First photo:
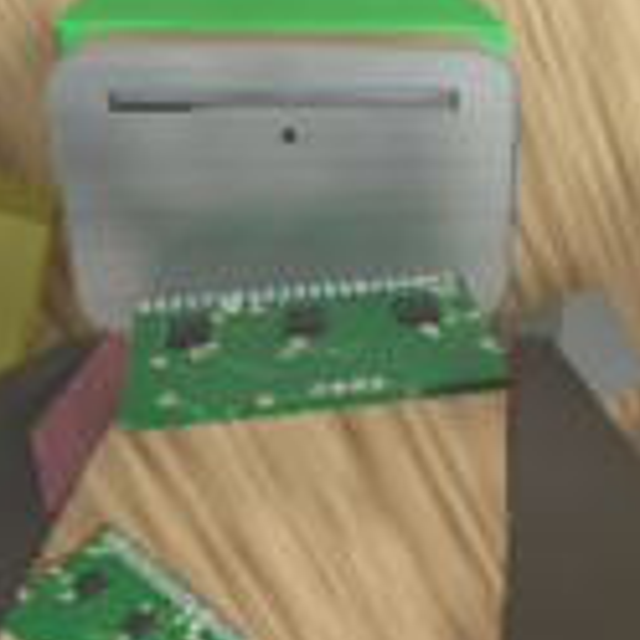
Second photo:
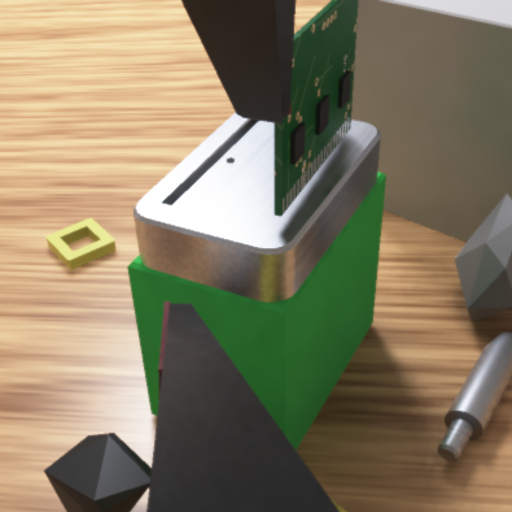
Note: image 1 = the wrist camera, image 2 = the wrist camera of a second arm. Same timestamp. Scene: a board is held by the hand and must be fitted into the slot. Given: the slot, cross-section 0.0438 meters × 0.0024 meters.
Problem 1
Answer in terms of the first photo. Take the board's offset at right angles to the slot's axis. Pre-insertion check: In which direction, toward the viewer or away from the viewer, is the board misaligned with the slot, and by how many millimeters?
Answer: Away from the viewer, 25.5 mm
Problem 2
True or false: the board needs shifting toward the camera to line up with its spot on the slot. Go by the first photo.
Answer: True
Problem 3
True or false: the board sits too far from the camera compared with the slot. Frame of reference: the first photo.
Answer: True
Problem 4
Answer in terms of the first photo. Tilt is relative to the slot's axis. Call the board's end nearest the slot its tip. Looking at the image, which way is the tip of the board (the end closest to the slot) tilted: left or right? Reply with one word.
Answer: left
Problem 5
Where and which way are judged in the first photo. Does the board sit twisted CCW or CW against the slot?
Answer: It sits twisted 3° CCW.
